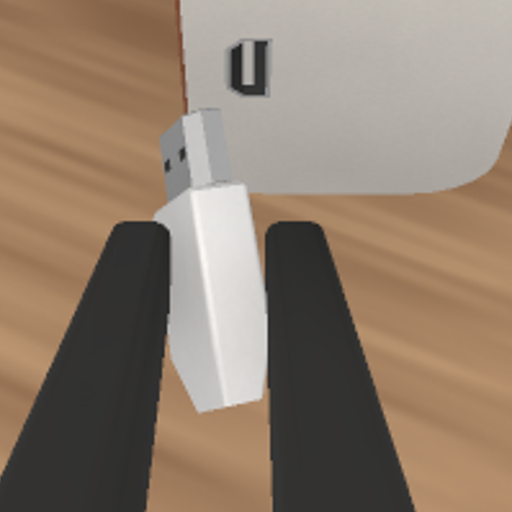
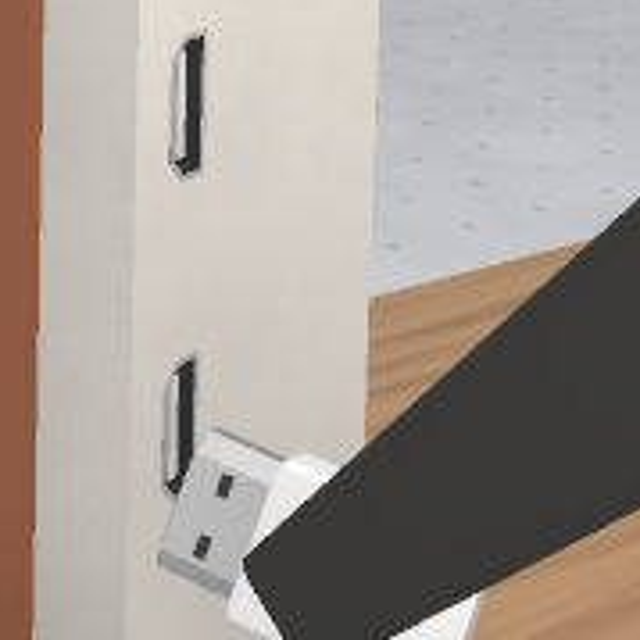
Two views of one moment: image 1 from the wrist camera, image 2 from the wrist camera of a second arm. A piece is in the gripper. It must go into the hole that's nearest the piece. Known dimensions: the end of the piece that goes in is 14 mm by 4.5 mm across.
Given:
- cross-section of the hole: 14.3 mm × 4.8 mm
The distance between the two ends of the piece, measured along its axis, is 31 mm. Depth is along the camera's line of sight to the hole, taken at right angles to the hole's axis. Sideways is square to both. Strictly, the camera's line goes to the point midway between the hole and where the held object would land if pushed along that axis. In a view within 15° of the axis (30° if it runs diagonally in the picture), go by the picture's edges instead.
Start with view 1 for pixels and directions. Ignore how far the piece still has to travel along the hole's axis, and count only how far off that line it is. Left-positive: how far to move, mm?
-8.1 mm
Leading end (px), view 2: (183,496)
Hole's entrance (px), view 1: (248,69)
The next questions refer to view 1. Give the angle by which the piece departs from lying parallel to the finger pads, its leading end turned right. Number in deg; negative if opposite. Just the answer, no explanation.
-10.8
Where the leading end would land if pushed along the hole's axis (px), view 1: (188,76)
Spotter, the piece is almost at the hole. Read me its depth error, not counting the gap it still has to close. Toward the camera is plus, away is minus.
-2.3 mm
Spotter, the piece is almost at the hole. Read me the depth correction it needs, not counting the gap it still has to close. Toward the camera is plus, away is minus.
+2.3 mm
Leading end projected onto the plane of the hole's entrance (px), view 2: (130,478)
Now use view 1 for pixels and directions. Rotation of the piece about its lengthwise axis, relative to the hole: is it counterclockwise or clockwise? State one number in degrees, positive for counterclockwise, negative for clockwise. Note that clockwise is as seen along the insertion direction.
-19.9
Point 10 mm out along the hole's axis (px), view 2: (257,454)
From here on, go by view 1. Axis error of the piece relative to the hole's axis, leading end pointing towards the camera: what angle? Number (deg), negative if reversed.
+13.6
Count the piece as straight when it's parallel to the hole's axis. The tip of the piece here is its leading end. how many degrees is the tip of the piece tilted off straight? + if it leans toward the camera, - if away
+13.6°
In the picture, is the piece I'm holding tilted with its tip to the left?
Yes
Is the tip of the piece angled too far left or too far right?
Too far left
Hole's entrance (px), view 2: (179,430)
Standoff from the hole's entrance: 6.7 mm
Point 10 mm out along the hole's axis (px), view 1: (248,141)
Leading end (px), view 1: (186,124)
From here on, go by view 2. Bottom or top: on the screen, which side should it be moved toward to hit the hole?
top
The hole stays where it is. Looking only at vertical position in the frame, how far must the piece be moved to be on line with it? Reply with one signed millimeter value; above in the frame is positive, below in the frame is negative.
+6.0 mm
